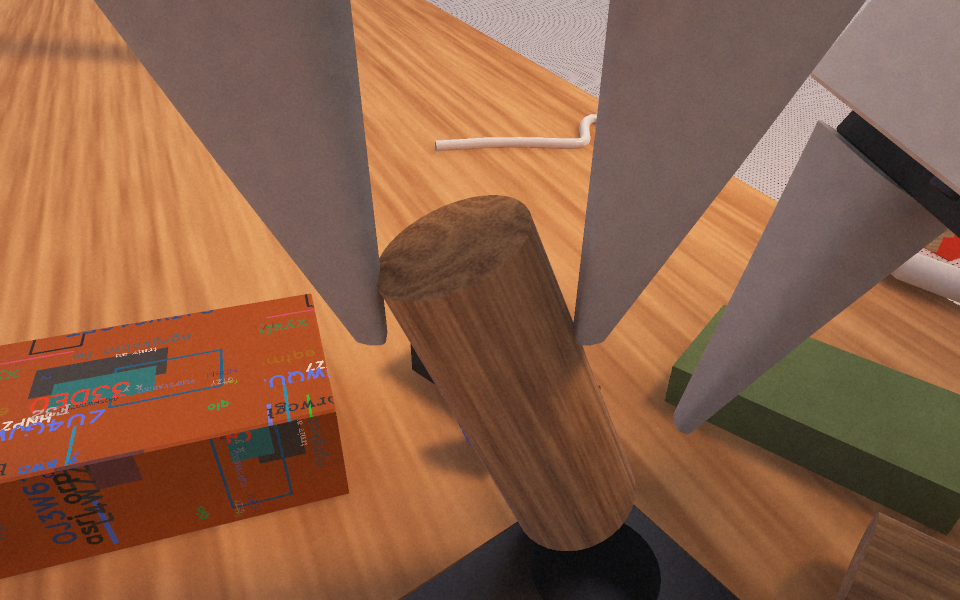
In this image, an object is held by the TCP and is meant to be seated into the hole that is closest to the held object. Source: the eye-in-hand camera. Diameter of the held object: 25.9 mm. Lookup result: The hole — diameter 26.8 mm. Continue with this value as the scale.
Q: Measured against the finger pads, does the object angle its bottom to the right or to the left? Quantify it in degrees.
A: right, 21°
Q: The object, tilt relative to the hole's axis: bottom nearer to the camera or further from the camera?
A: further
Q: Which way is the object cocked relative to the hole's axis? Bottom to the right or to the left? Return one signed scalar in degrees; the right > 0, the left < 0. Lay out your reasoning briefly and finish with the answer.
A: Bottom at (573, 493)
50 mm back along its center line: (488, 321)
If it were straight, that would be at (600, 298)
The difference has a component of 105.2 px to the left
At about 6.03 px/mm, that's 105.2 / 6.03 = 17.4 mm
Its tail end leans asin(17.4 / 50) = 20° that way, so its bottom points to the right
So: 20
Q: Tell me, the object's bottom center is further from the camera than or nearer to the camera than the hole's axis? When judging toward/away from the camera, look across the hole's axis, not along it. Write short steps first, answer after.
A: Bottom at (573, 493), hole at (595, 567)
Gap along the axis ≈ 11.8 mm
Pushed straight in, it lands at (568, 528)
Its miss has a component of 32.5 px further from the camera
Scale that way ≈ 4.05 px/mm
Offset = 32.5 / 4.05 = 8.0 mm
So: further
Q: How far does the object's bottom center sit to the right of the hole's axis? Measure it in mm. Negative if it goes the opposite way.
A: -6.7
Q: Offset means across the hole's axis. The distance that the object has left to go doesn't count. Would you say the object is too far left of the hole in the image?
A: Yes
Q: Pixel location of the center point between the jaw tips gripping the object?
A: (479, 336)
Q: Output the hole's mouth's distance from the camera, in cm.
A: 15.2 cm
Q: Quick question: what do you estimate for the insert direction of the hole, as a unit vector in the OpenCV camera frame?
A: [-0.01, 0.81, 0.58]
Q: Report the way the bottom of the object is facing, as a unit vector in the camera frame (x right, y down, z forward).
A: [0.36, 0.74, 0.57]
